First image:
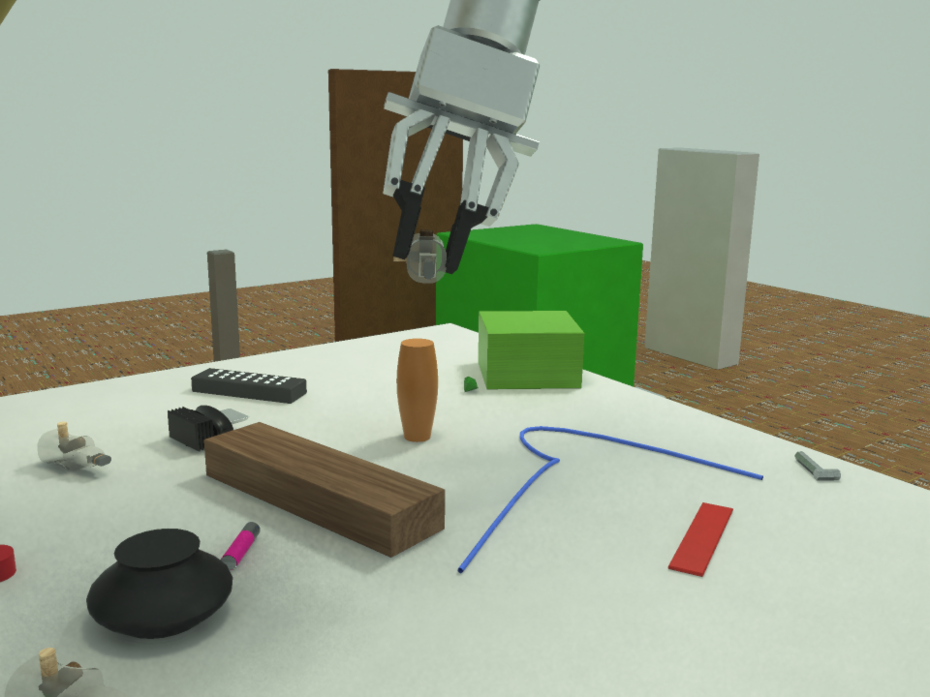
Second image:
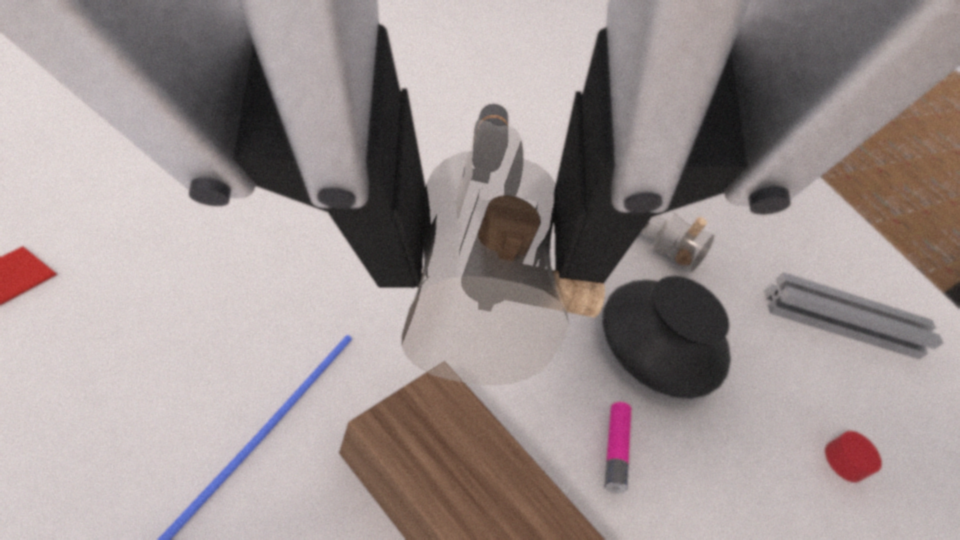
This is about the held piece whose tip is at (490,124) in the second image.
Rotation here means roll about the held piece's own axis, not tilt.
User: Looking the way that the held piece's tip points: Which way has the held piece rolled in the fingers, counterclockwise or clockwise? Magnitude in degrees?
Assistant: 15° clockwise
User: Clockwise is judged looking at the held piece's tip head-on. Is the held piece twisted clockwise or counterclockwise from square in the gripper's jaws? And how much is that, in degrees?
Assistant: 15° counterclockwise
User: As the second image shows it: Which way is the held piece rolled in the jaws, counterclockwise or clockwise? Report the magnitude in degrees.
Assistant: 15° clockwise
